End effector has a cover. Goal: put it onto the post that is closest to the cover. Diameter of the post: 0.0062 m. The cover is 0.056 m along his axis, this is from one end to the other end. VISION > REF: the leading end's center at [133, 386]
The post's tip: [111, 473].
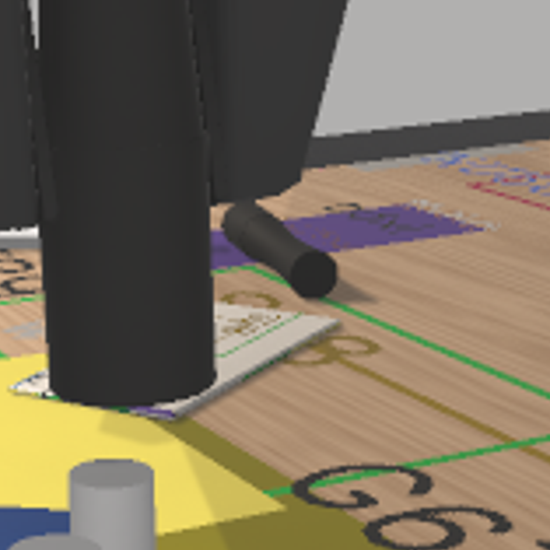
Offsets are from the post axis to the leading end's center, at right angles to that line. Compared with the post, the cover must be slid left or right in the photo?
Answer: Left
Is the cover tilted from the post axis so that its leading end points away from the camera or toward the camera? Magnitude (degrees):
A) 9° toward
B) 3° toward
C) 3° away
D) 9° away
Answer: B
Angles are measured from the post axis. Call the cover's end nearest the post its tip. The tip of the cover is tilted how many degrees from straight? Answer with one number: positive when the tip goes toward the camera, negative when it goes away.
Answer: +3°
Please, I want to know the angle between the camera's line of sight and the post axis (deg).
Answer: 69°
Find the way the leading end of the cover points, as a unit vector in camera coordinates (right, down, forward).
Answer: [0.06, 0.95, 0.32]
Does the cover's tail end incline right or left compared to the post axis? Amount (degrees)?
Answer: Left, 2°
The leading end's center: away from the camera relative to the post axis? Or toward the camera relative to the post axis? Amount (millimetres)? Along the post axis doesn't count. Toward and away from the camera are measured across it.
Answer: Away, 2 mm
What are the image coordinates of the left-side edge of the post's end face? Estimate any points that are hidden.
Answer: [68, 474]
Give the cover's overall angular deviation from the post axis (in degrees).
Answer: 3°
